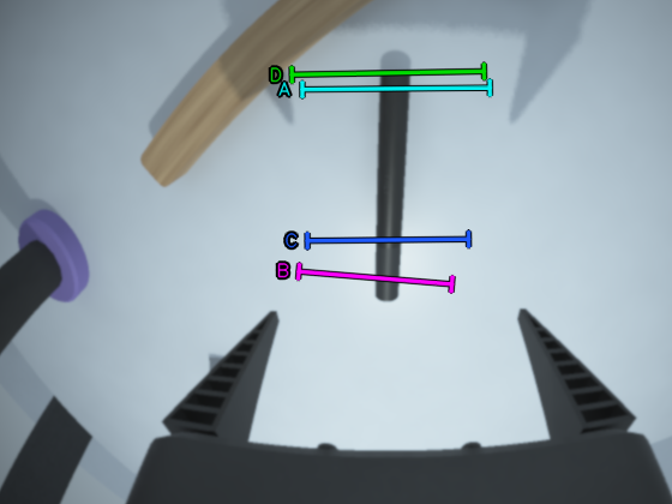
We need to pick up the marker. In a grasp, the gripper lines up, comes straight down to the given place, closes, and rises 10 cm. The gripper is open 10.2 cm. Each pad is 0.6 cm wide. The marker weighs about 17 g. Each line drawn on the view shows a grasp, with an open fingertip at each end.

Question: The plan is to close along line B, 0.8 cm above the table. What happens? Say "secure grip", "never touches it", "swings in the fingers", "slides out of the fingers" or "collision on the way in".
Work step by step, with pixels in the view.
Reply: Open fingertips: (298, 271) and (451, 284)
Way in: clear.
The fingers overlap it by 0.8 cm from their tips.
Width at the pads: 1.5 cm
Once gripped, the pads press on it head-on.
Weight: about 17 g
Center of mass: (390, 197), 5.7 cm horizontally from the middle of where it's gripped
The pads can hold that.
Answer: secure grip
